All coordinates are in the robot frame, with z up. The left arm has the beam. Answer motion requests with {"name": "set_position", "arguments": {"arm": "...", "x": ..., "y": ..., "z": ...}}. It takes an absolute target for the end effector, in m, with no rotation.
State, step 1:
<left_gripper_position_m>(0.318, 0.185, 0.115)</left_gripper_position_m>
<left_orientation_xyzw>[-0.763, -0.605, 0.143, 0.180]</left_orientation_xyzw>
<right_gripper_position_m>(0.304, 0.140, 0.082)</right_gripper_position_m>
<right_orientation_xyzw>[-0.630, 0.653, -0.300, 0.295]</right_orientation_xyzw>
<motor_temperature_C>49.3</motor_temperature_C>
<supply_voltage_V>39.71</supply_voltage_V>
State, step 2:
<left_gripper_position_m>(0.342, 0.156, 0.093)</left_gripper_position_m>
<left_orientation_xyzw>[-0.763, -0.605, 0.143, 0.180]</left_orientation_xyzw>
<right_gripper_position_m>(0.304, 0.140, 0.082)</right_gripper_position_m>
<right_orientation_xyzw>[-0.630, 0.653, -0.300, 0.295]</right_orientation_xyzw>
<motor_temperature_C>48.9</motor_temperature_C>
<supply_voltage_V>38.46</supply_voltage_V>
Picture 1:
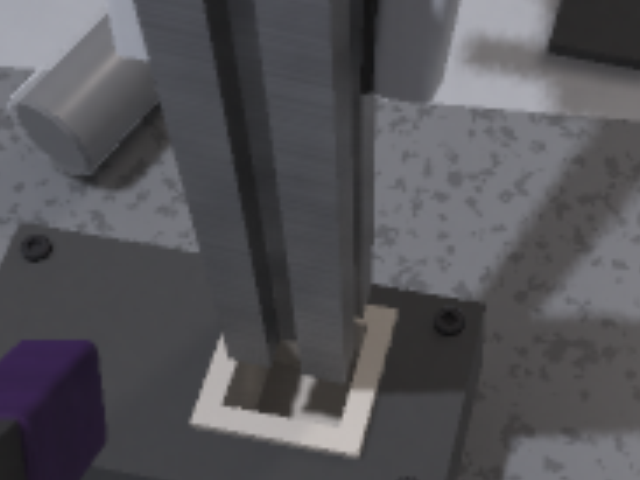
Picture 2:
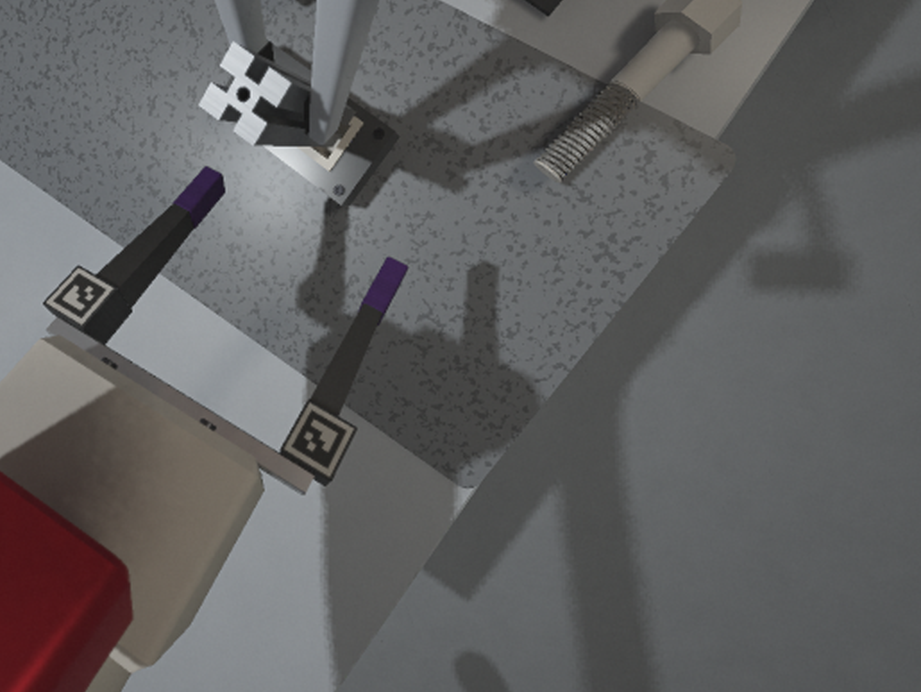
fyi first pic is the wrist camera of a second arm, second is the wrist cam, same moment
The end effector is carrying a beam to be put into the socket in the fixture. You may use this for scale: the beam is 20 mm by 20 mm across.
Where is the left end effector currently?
(0.342, 0.156, 0.093)
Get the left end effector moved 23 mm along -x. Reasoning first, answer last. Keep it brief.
Now at (0.342, 0.156, 0.093)
Move by (-0.023, 0.000, 0.000)
x: 0.342 - 0.023 = 0.319
y: 0.156 + 0.000 = 0.156
z: 0.093 + 0.000 = 0.093
Final answer: {"name": "set_position", "arguments": {"arm": "left", "x": 0.319, "y": 0.156, "z": 0.093}}
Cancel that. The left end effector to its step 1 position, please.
{"name": "set_position", "arguments": {"arm": "left", "x": 0.318, "y": 0.185, "z": 0.115}}
